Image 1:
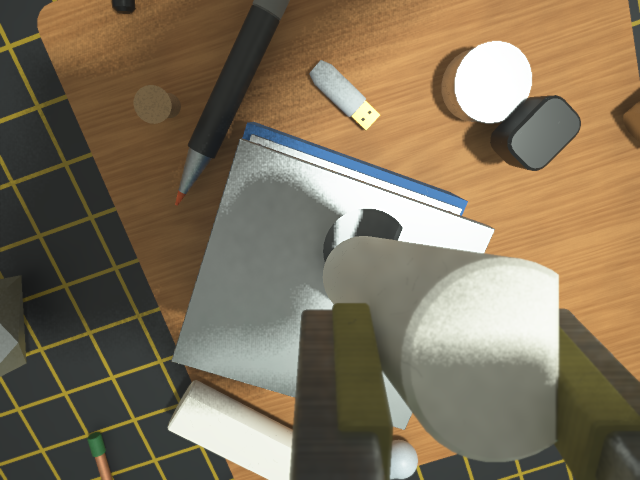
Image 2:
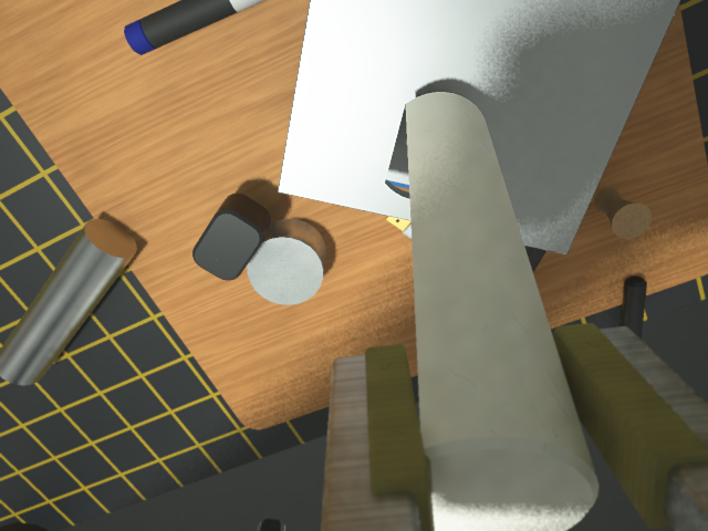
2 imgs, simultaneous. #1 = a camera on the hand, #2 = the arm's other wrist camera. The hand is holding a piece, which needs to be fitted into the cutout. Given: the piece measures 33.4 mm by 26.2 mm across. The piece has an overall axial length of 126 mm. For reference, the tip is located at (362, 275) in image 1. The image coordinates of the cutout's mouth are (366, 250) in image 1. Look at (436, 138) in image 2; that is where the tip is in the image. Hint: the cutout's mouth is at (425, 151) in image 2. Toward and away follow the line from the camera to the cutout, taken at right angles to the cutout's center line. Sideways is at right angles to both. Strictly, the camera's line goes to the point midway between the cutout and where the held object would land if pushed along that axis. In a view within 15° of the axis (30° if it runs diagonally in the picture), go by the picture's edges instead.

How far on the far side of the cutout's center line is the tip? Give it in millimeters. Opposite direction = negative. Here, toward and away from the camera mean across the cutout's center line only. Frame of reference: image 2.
-6.0
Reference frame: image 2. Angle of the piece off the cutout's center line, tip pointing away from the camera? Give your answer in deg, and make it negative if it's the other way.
-10
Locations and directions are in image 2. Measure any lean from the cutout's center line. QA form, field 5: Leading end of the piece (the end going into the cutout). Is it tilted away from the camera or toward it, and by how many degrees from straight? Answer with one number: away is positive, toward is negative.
-10°
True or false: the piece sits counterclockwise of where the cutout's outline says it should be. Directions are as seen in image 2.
True.
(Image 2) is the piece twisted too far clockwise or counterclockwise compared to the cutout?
counterclockwise
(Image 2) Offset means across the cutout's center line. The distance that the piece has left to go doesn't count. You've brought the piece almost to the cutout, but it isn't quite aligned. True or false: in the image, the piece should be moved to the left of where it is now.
True
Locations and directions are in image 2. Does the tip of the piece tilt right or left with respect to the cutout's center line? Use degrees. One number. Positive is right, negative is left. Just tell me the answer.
+8
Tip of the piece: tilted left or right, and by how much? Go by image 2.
Right by 8°
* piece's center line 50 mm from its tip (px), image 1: (391, 293)
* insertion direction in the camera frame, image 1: [-0.03, -0.25, 0.97]
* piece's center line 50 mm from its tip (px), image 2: (448, 224)
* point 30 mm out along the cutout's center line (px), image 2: (435, 176)
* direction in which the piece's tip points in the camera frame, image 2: [0.05, -0.63, 0.77]
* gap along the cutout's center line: 12.5 mm
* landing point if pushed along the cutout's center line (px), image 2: (432, 130)
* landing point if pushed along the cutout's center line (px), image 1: (359, 266)
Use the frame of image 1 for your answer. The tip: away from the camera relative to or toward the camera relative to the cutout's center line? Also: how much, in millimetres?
away, 5.7 mm
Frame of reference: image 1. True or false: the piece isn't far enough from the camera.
False
